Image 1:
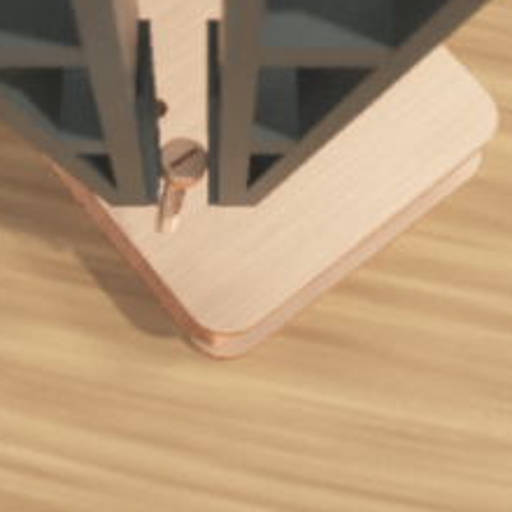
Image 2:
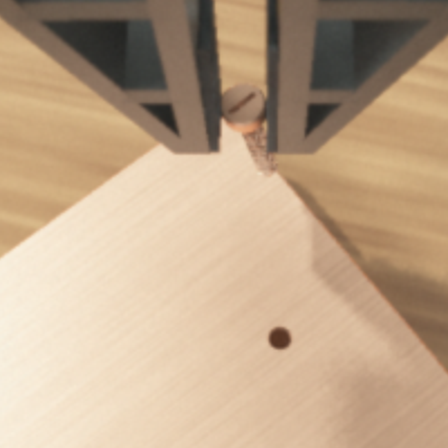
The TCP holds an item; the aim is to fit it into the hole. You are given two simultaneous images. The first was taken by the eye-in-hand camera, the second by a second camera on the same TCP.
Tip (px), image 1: (164, 224)
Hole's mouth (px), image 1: (156, 108)
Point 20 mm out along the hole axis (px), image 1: (150, 40)
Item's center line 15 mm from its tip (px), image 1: (177, 180)
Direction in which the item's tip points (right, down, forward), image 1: [-0.14, 0.38, 0.91]
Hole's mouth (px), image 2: (280, 338)
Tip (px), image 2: (267, 167)
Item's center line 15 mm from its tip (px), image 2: (250, 124)
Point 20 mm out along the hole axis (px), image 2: (281, 302)
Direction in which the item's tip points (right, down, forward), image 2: [0.14, 0.38, 0.91]
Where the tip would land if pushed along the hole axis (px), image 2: (267, 190)
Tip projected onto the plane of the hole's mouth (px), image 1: (166, 249)
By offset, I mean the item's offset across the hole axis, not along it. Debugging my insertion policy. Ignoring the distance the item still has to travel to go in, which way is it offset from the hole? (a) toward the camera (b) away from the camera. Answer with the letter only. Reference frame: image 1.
a
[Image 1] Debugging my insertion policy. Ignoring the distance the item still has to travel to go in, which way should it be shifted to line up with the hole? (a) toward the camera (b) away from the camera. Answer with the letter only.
b
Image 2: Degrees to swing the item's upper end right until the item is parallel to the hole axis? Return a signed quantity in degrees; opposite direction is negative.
8
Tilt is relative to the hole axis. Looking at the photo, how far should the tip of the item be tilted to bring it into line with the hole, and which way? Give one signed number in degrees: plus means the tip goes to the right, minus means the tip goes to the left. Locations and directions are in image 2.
-8°
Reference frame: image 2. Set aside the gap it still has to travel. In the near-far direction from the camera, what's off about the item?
It's too far from the camera.
